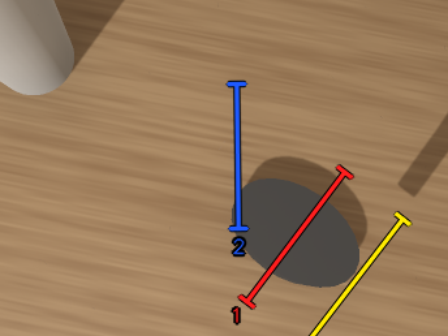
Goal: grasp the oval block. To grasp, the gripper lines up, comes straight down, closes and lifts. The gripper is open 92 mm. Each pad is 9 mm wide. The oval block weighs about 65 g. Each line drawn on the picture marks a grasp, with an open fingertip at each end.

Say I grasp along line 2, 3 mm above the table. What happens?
A finger hits the oval block on the way in.
